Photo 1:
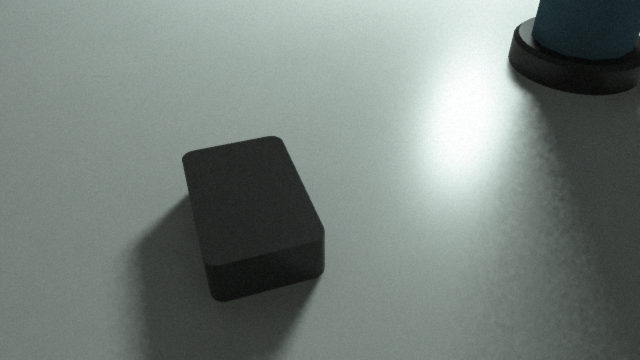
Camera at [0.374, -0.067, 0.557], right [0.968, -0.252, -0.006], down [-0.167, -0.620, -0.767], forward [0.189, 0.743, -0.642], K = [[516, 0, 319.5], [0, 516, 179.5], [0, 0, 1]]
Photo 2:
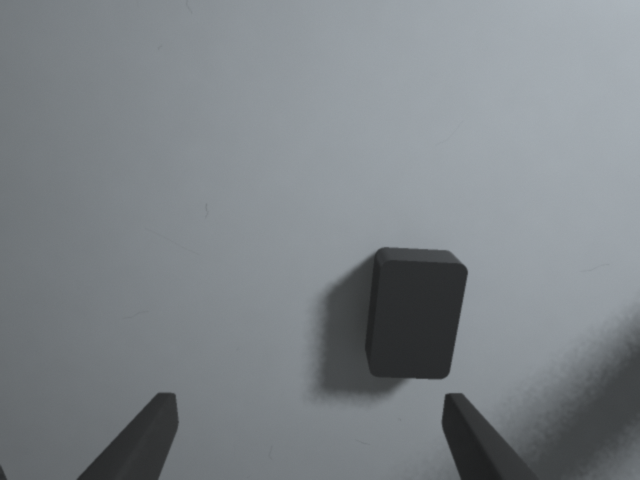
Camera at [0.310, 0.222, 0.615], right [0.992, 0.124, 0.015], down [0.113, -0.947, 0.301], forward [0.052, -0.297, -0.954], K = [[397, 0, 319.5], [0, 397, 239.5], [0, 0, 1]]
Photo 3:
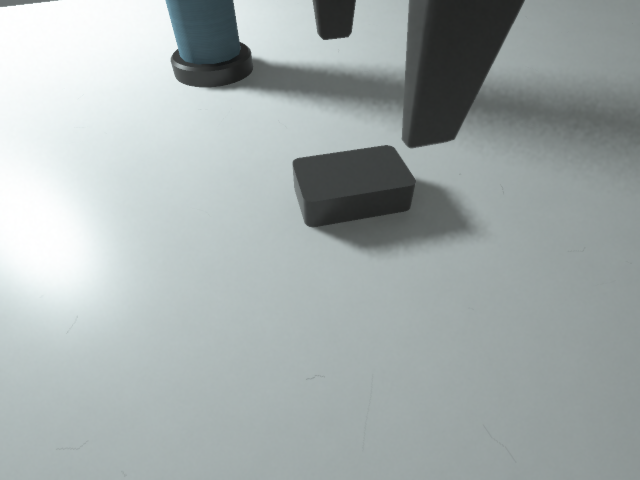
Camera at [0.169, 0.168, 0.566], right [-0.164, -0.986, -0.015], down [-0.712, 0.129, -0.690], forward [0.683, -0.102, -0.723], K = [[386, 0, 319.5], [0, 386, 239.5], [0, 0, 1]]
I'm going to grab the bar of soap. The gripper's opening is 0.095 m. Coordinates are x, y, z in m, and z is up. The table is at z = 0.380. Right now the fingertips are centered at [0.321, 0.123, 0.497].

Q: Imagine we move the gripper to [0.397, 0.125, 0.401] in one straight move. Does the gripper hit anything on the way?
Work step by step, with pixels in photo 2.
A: Path of the gripper's tip: [311, 408] to [439, 303]
Height above the table: 0.117 m to 0.021 m
Nothing is in the way.
Answer: No

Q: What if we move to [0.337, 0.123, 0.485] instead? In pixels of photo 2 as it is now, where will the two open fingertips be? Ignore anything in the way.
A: [230, 389] and [473, 389]

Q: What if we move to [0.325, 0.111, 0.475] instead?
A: [204, 395] and [431, 395]

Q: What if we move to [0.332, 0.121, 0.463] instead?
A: [228, 358] and [442, 359]

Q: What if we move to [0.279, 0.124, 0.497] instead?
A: [56, 395] and [328, 395]

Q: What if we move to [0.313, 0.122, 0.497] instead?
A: [154, 409] and [421, 409]

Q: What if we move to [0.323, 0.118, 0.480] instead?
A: [198, 388] and [433, 389]

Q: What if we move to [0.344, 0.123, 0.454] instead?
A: [260, 346] and [463, 347]

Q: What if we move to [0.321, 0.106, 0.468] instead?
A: [199, 392] and [414, 392]
